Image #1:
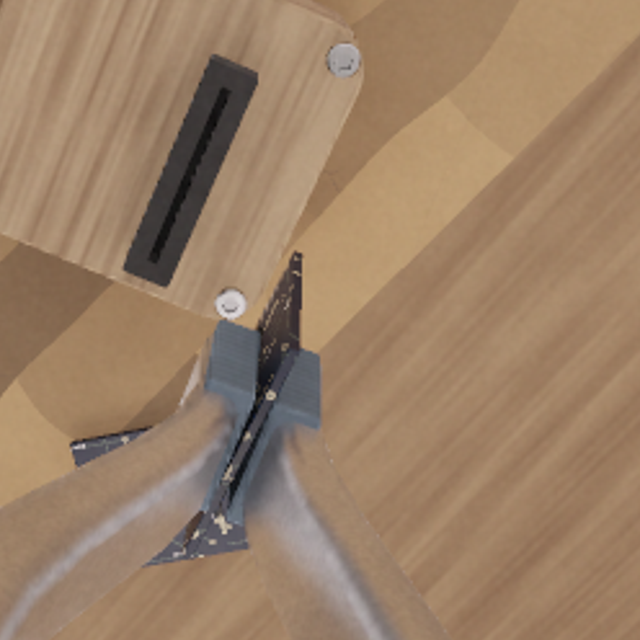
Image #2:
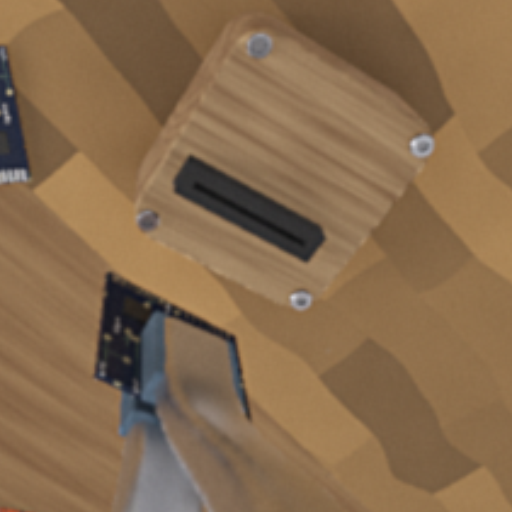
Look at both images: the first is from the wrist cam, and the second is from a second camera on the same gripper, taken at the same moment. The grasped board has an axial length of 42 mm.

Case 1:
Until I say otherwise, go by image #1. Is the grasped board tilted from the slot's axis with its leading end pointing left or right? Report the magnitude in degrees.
Right, 2 deg

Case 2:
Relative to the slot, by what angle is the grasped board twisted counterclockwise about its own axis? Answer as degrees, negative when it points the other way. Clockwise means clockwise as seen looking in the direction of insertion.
-1

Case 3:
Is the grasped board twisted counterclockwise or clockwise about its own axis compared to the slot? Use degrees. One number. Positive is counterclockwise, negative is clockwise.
-1

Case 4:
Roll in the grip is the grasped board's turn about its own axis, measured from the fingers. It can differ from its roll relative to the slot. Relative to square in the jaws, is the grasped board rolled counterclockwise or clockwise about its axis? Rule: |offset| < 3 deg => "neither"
Clockwise

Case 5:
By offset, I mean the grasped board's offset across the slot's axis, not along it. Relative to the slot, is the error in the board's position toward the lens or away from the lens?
Away from the lens

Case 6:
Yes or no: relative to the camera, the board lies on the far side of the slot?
Yes
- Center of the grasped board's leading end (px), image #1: (252, 342)
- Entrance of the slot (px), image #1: (188, 178)
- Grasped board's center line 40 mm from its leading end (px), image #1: (238, 452)
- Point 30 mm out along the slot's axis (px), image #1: (178, 225)
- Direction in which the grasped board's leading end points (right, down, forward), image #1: [0.08, -0.37, 0.93]
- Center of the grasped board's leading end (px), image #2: (171, 305)
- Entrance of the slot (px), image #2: (251, 215)
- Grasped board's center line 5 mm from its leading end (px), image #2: (172, 316)
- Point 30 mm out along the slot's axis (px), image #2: (265, 270)
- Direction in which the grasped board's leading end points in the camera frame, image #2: [-0.04, -0.43, 0.90]
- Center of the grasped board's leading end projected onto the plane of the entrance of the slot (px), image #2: (169, 247)
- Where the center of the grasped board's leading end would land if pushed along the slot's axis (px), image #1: (253, 283)
